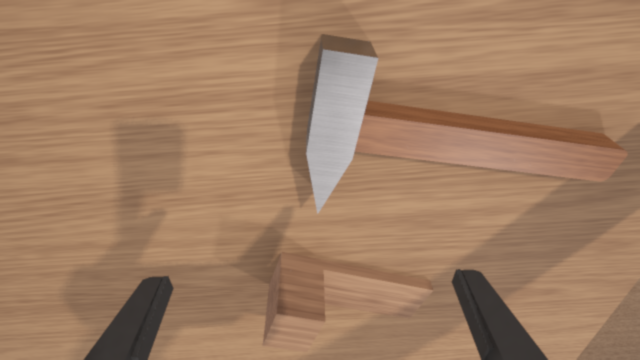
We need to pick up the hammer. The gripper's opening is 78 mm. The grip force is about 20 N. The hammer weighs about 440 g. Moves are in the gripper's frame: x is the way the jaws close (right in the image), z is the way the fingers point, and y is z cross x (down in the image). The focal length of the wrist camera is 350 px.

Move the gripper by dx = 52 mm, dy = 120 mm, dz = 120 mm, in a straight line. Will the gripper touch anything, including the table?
No

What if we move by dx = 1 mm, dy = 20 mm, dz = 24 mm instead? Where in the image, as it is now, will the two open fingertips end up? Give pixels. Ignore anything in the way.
(209, 259) and (422, 254)

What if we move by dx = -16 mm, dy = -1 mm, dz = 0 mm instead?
(112, 279) and (398, 273)

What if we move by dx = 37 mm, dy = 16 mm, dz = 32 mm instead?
(306, 235) and (512, 231)

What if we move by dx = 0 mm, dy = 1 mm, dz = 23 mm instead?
(194, 224) and (429, 219)
